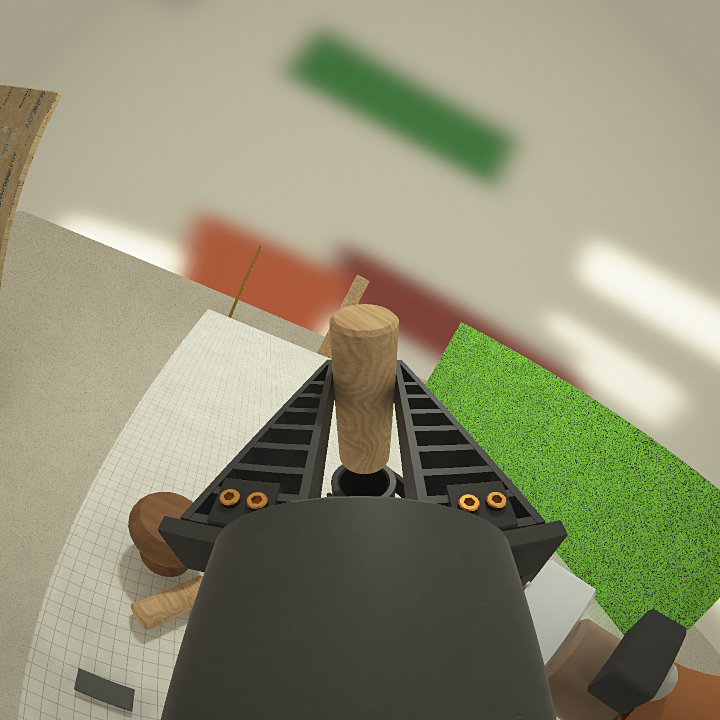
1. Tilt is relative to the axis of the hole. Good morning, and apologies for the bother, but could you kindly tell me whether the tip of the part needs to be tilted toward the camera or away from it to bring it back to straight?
Toward

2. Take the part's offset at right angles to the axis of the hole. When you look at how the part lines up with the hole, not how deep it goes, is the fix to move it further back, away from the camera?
No

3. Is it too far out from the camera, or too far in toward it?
Too far out from the camera, 3.4 mm.

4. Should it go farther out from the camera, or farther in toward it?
Farther in toward the camera, 3.4 mm.
